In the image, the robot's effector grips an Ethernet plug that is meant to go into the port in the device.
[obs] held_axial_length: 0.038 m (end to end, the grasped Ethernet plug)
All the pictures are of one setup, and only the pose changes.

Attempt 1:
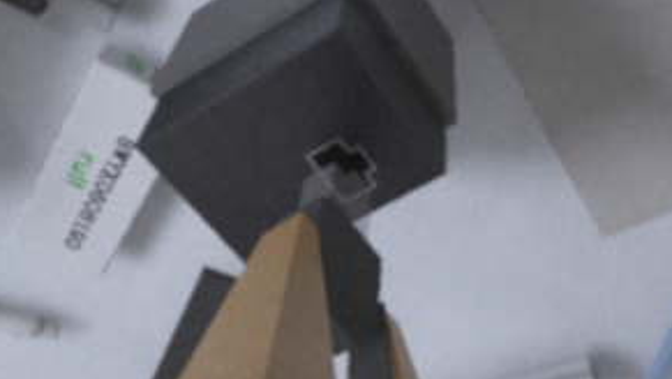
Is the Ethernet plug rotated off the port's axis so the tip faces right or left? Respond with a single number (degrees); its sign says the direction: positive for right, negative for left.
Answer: 0

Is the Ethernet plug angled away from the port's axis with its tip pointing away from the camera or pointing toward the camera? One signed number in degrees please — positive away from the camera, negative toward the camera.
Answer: 0

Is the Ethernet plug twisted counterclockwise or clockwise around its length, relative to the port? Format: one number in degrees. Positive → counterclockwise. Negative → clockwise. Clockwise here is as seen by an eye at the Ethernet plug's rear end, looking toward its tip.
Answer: 0

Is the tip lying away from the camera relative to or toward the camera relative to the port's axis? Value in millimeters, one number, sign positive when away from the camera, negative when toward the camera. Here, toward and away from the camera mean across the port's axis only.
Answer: 0.0

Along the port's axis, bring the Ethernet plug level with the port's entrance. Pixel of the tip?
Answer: [341, 171]

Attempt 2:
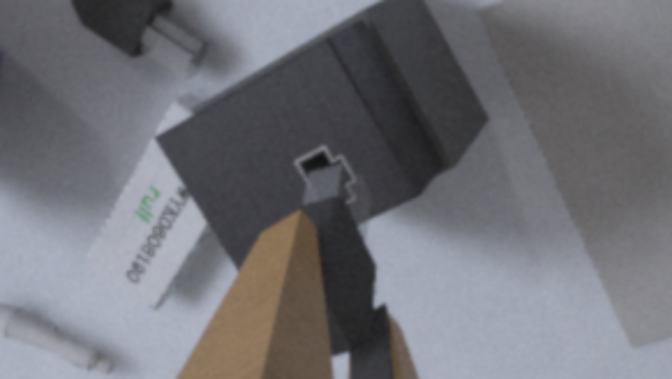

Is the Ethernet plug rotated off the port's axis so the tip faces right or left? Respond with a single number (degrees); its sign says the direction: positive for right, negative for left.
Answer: -13

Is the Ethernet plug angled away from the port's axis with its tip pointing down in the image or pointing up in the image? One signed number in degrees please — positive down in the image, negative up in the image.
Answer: -14

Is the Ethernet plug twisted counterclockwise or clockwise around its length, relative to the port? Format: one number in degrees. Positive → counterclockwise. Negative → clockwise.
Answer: -12

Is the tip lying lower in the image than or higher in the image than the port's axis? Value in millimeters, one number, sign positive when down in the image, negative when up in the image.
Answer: -4.4

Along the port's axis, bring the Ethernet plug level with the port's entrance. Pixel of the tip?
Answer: [367, 163]

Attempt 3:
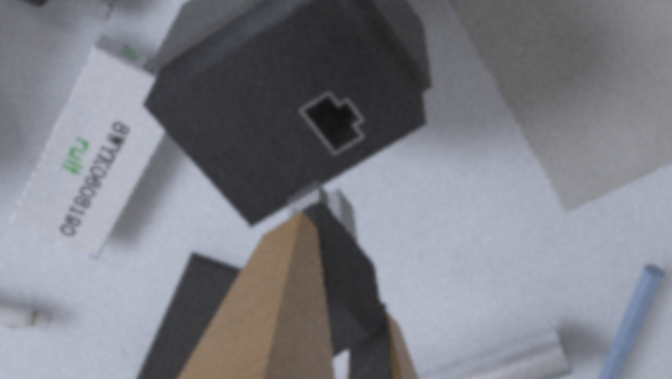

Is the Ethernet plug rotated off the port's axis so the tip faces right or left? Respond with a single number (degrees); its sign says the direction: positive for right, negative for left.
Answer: -4

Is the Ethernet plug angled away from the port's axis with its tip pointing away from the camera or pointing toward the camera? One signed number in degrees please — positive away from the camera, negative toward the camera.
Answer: +5

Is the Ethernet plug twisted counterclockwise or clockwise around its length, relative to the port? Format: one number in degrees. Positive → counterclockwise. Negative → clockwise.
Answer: 0

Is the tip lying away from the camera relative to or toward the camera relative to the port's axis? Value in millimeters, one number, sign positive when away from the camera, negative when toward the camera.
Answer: +3.8

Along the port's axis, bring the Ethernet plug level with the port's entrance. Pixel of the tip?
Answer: [327, 139]

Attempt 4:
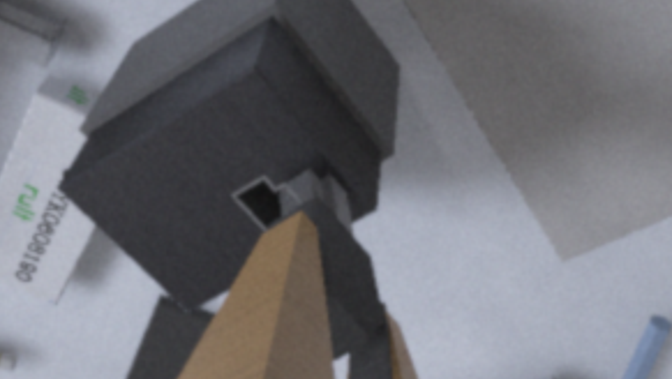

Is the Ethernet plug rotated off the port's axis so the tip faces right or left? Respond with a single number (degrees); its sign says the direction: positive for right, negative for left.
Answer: -9

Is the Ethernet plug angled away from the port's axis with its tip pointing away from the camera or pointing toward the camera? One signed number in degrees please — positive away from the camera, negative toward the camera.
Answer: +5

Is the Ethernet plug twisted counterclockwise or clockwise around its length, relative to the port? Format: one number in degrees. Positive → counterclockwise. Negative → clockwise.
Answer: -1

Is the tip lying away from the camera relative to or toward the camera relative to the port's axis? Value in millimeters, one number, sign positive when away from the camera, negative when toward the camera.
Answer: -5.2

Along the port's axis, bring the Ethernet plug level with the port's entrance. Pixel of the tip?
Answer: [314, 195]

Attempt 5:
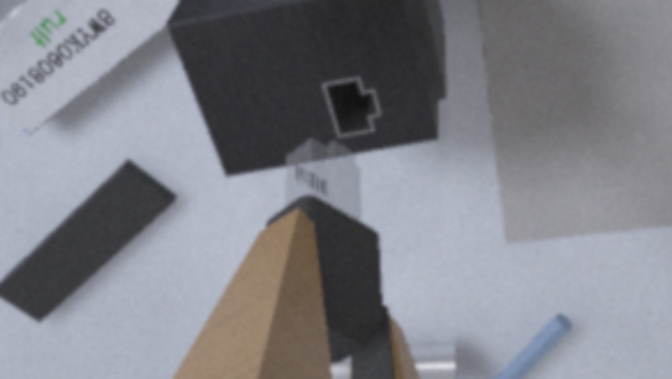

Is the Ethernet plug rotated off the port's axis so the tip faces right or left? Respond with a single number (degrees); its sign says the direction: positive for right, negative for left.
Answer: -7

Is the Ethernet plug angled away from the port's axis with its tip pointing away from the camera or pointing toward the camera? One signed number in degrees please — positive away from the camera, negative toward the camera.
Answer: -15

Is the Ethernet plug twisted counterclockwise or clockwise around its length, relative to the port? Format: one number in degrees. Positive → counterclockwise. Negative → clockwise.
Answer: +32

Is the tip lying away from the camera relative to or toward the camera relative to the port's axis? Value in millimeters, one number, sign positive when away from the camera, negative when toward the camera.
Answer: -3.0

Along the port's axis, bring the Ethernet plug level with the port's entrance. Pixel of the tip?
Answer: [336, 92]

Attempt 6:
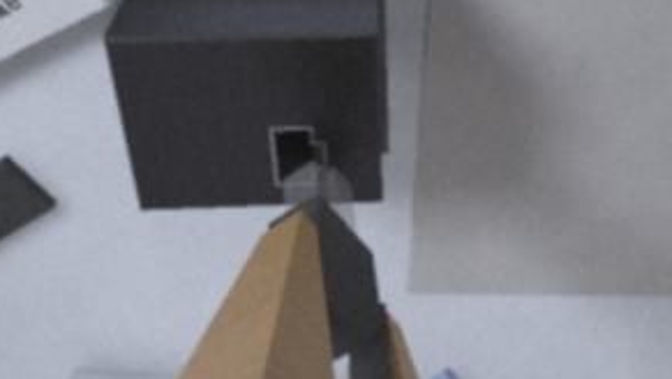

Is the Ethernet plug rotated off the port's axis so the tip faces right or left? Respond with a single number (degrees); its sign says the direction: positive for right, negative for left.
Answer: -4

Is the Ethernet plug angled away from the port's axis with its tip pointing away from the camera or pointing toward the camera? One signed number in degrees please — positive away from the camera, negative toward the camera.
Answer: 0

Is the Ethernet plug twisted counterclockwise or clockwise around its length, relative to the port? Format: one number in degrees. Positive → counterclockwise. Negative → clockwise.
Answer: +32

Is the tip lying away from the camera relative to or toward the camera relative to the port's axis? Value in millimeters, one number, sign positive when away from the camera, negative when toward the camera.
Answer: +2.6

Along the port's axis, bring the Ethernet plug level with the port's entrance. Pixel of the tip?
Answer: [319, 170]
